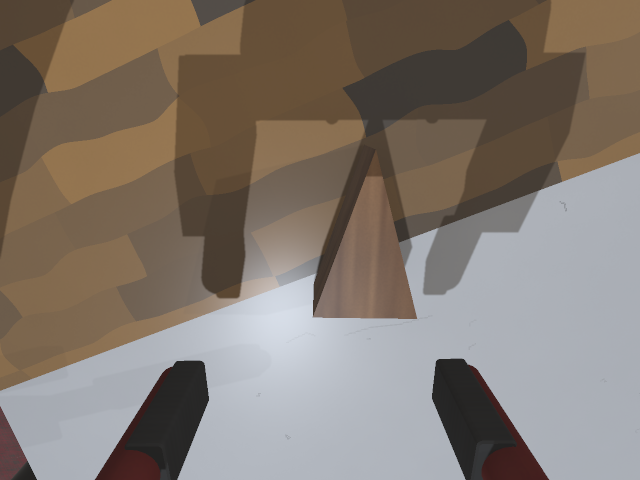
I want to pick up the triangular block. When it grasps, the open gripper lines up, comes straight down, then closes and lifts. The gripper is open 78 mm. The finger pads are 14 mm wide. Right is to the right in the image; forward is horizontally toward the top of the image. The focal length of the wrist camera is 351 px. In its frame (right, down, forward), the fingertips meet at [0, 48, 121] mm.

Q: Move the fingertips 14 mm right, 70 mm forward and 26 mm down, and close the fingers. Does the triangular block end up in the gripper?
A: Yes

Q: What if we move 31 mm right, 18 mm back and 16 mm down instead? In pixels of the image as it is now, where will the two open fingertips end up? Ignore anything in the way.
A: [301, 390] and [493, 389]

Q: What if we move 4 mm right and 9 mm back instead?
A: [222, 402] and [442, 401]
